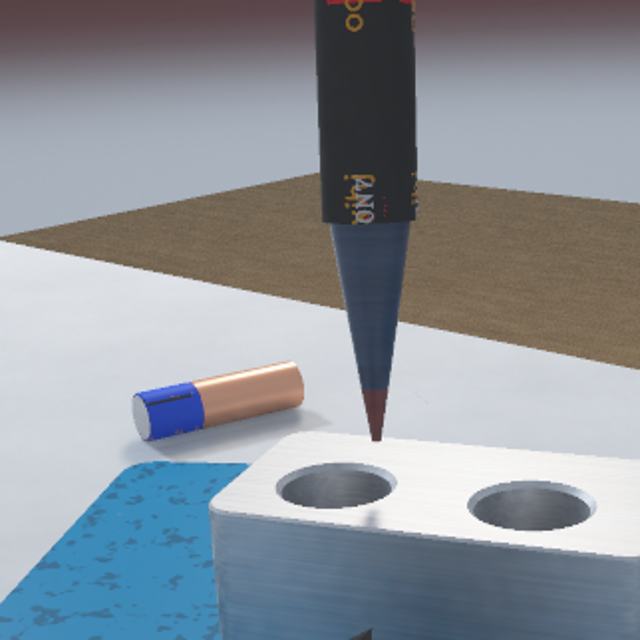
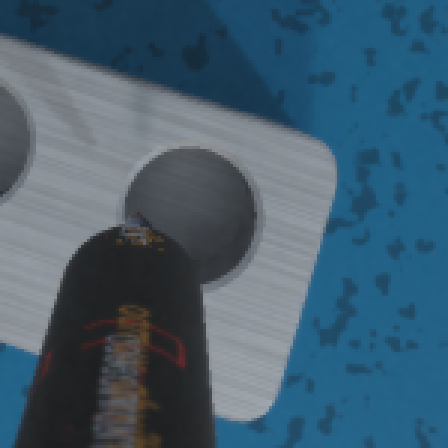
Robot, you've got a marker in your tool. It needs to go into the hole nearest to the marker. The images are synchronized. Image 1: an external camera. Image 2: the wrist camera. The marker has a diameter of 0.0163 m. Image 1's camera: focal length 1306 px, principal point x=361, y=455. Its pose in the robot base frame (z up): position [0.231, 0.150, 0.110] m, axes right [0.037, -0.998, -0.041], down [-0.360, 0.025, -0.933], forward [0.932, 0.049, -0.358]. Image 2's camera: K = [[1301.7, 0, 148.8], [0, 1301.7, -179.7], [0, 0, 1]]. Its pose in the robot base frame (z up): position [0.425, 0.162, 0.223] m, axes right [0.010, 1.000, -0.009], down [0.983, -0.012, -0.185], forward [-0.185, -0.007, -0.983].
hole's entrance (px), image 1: x=336, y=484
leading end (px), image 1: x=376, y=441
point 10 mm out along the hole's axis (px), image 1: x=333, y=432
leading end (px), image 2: x=138, y=218
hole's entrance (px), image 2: x=190, y=216
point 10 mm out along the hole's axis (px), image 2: x=191, y=224
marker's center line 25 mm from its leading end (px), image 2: x=133, y=265
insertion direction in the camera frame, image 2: [0.01, 0.19, 0.98]
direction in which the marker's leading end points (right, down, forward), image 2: [0.01, 0.07, 1.00]
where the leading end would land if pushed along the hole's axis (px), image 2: x=139, y=211
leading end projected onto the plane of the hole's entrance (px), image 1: x=378, y=485
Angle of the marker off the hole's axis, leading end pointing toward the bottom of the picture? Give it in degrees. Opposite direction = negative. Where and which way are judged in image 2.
-7
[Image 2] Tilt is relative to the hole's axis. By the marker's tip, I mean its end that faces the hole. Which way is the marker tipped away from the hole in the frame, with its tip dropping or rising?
rising
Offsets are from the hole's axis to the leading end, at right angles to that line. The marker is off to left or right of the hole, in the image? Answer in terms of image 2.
Left
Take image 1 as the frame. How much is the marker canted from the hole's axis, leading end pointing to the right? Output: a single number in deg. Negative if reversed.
-1
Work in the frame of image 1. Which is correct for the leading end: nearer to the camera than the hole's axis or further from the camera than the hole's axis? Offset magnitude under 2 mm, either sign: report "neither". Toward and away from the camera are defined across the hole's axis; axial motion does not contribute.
neither
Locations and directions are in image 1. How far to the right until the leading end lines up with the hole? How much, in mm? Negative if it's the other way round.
-7.5
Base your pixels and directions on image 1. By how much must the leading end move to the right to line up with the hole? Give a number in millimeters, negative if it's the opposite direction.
-7.5
